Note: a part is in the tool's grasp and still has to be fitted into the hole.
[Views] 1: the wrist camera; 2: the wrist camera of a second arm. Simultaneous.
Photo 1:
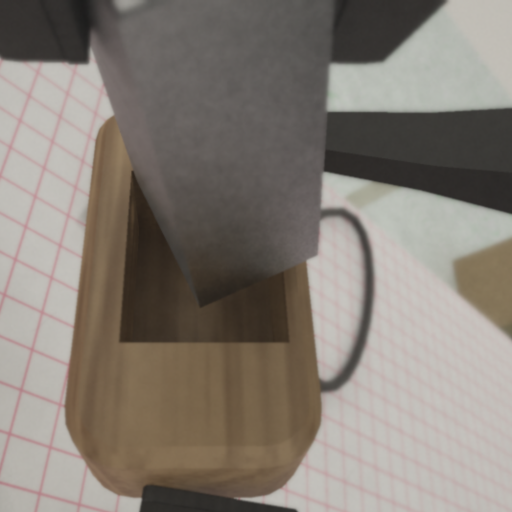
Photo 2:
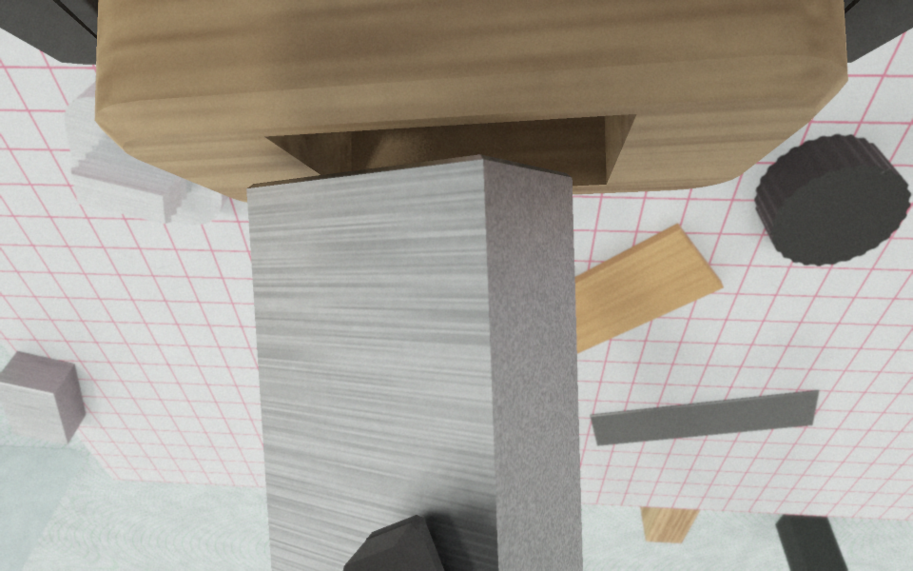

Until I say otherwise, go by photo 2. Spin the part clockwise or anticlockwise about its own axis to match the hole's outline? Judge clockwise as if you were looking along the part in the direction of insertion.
clockwise
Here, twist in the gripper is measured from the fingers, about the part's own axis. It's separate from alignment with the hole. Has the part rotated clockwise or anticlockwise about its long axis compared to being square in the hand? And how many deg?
anticlockwise, 23 degrees
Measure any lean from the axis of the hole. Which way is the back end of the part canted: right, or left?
It's canted right.
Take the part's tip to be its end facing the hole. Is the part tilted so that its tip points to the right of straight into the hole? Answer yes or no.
no
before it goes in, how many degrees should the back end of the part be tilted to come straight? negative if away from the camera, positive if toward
+8°
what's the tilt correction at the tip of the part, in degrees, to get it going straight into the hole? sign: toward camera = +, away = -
-8°
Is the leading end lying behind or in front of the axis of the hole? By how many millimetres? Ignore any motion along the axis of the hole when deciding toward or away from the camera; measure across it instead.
in front, 1.9 mm
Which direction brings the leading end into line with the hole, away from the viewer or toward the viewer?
away
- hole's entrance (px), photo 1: (203, 249)
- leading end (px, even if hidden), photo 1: (222, 217)
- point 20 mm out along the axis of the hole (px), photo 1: (206, 153)
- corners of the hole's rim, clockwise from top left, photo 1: (131, 170), (275, 171), (289, 342), (118, 342)
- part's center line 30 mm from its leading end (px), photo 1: (192, 45)
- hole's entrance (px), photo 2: (461, 164)
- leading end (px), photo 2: (412, 178)
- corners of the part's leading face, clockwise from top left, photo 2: (253, 183), (480, 154), (566, 173), (370, 192)
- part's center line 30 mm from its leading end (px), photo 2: (426, 490)
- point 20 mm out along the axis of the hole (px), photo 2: (464, 371)
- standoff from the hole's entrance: 1.9 mm
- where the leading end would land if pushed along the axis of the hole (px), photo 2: (412, 158)
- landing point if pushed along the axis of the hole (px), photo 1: (221, 225)
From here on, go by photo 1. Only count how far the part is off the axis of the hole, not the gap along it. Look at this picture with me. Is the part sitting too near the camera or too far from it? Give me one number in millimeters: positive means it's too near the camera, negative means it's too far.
-4.5 mm
